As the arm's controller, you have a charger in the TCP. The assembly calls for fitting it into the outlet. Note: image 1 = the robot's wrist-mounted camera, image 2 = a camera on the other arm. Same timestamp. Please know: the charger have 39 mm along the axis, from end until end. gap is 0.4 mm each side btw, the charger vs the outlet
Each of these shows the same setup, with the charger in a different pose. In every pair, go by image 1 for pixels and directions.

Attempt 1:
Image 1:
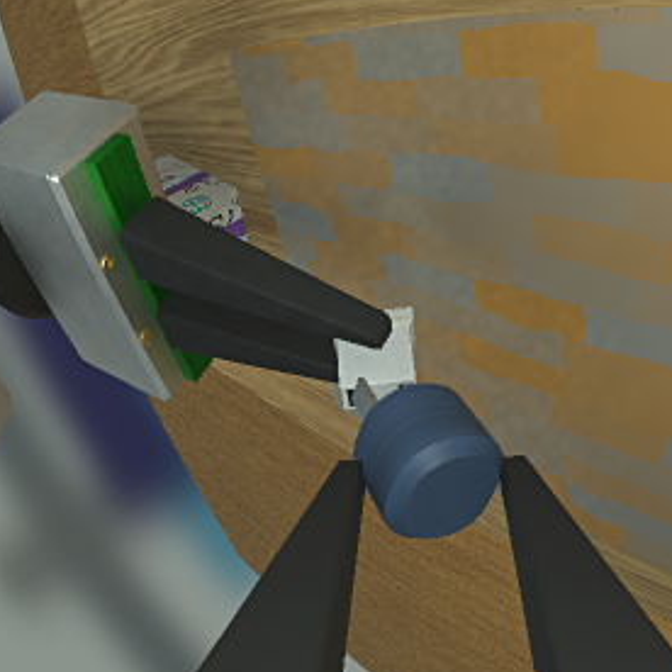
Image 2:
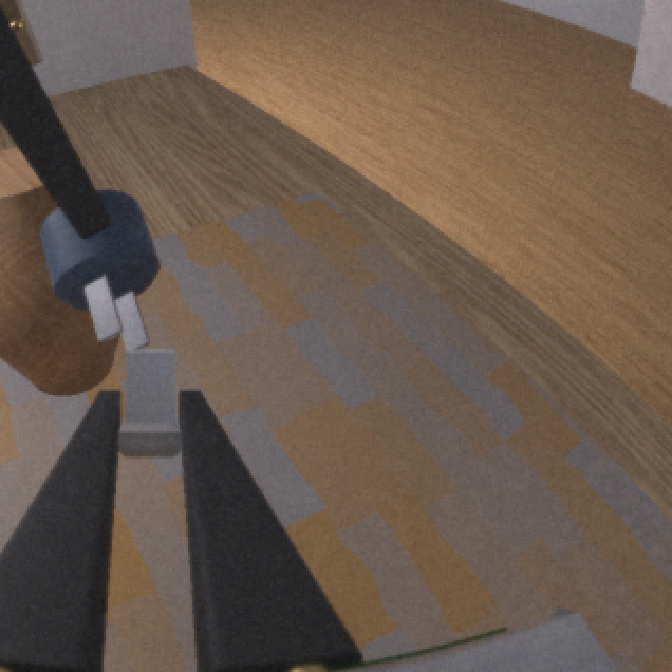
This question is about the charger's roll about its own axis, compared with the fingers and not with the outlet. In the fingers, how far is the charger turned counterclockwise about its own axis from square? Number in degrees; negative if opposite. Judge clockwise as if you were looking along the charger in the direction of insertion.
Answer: -22.9
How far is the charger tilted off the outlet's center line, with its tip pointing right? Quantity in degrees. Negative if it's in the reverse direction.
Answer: -17.2
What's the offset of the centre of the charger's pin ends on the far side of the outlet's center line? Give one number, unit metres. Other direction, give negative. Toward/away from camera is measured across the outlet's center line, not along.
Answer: -0.006
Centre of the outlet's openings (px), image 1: [379, 395]

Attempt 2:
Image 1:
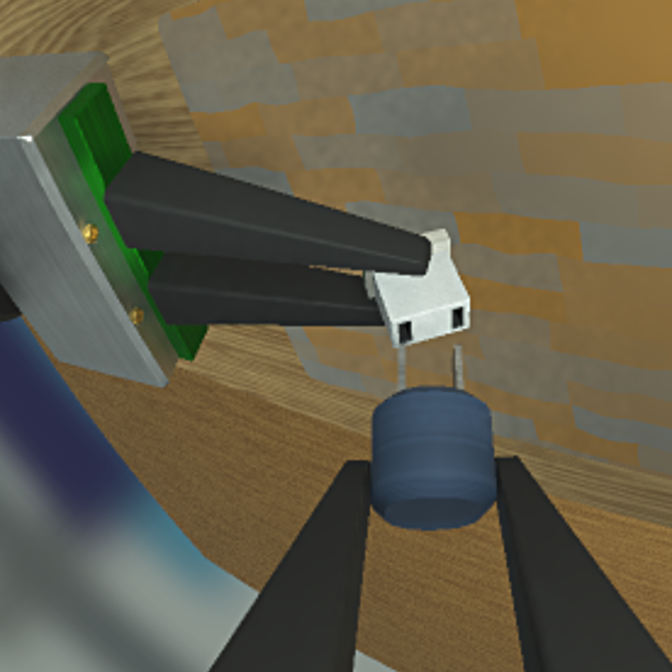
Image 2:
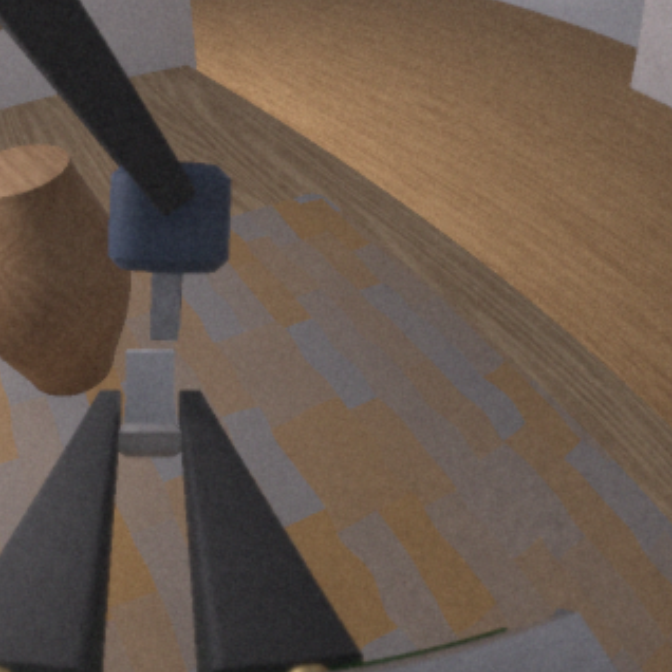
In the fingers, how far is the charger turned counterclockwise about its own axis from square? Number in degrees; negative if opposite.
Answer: -5.1
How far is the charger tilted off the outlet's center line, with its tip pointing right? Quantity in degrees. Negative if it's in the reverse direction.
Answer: +17.0
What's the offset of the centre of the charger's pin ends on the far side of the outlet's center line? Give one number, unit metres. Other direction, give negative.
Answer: +0.003
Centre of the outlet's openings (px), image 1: [431, 325]
